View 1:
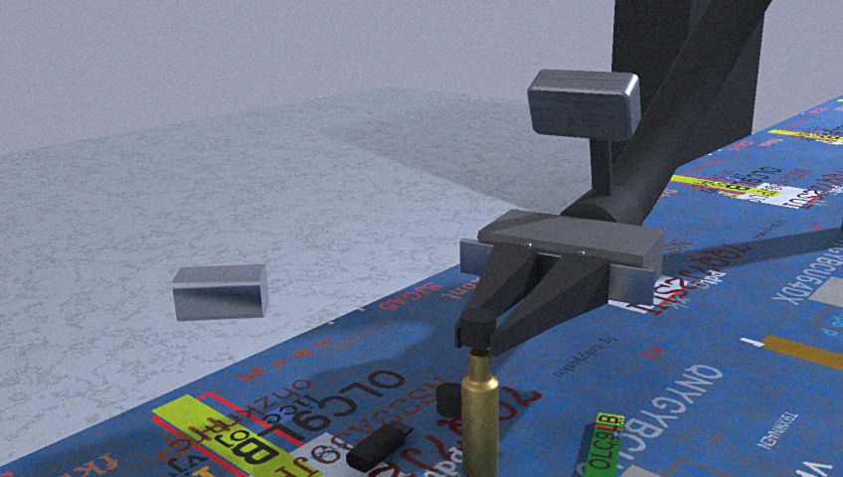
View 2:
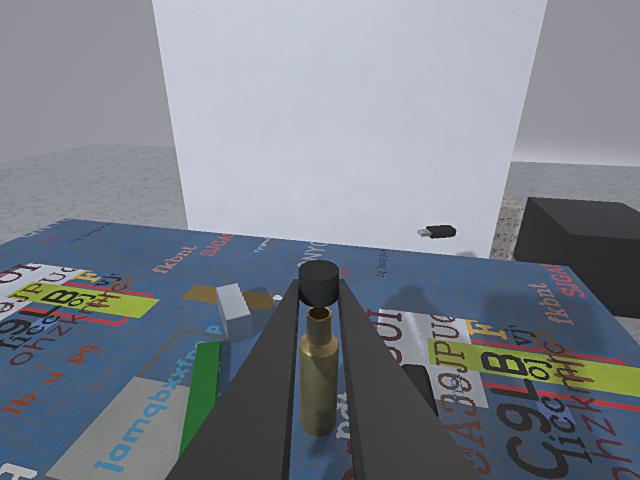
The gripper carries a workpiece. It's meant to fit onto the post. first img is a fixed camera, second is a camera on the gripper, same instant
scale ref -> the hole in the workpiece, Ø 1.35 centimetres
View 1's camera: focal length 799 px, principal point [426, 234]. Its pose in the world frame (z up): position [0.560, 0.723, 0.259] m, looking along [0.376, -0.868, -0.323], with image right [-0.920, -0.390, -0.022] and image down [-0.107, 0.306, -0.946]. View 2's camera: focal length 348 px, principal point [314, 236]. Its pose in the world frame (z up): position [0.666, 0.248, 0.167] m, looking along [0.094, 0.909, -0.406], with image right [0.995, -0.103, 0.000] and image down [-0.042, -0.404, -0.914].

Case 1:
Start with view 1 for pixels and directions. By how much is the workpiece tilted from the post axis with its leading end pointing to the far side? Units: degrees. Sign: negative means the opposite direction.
-1
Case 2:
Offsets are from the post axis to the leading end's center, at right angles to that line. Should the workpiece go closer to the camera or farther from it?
Farther
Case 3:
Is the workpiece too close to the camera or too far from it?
Too close
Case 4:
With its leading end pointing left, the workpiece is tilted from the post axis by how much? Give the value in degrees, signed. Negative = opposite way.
1
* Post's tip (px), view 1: [480, 352]
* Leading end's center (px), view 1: [478, 340]
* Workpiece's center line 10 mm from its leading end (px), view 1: [478, 322]
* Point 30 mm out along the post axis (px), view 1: [480, 297]
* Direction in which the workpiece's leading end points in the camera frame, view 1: [0.00, 0.95, 0.31]
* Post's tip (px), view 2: [319, 312]
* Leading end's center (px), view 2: [318, 296]
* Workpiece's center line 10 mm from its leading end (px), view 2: [318, 277]
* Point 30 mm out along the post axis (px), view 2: [319, 254]
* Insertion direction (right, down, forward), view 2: [0.00, 0.91, 0.41]
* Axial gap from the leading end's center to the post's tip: 7.4 mm
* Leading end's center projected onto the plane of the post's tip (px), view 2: [318, 309]
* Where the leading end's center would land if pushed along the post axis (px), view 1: [478, 354]
